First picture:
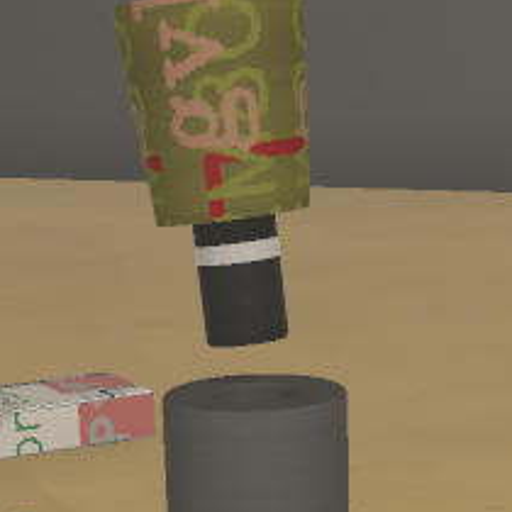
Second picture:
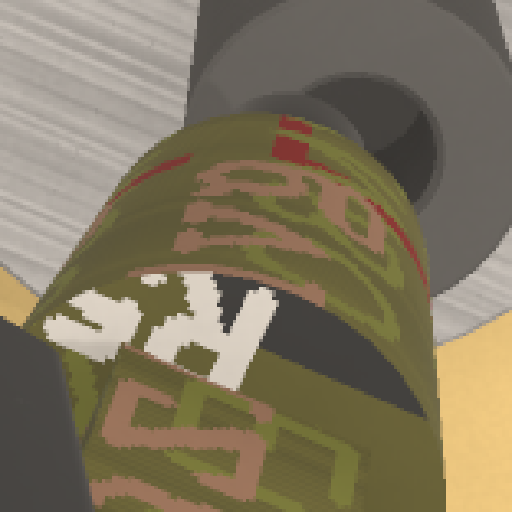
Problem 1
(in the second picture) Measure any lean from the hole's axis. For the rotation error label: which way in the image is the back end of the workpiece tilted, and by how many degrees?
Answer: Left, 6°

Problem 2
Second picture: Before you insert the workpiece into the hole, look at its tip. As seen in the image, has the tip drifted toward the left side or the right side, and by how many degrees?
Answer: The right side, 6 degrees

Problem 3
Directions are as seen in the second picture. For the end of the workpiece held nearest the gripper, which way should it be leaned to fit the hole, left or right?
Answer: right

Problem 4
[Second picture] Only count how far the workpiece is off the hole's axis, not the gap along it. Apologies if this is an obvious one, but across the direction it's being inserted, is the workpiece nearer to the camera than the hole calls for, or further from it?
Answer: nearer

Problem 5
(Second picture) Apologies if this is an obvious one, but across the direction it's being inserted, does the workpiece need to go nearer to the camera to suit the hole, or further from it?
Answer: further

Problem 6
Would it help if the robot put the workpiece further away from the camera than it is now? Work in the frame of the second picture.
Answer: Yes

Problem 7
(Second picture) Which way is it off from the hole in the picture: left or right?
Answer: Left

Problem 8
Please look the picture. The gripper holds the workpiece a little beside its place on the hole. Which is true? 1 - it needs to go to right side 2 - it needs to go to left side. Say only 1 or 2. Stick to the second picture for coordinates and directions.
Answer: 1

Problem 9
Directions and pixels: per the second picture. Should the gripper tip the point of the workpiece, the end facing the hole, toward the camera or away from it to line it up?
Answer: Away from it

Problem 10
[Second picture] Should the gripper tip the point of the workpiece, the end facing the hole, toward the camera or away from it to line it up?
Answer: Away from it

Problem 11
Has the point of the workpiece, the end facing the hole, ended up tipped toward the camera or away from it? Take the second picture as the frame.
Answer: Toward the camera
